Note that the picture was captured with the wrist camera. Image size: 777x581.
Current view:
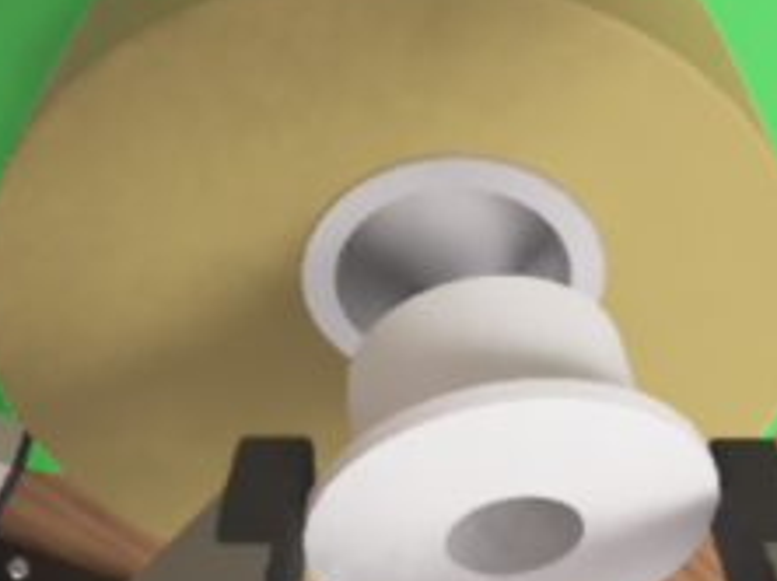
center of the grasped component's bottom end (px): [486, 378]
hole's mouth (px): [453, 282]
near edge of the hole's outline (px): [447, 187]
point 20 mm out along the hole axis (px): [458, 409]
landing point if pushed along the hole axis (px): [476, 233]
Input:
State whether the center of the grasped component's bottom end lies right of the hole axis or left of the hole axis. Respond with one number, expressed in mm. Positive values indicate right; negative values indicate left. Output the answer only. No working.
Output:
3.0
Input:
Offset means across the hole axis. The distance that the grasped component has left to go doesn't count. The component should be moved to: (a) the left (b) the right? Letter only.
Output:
a
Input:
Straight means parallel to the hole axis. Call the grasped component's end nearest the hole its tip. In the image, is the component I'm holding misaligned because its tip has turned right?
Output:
No
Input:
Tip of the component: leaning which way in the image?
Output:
Left
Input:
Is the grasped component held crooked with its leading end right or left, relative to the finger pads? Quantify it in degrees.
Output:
6.4° left
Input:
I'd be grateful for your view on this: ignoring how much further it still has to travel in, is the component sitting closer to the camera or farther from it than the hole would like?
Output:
closer
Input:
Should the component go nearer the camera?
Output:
No
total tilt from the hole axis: 5.4°
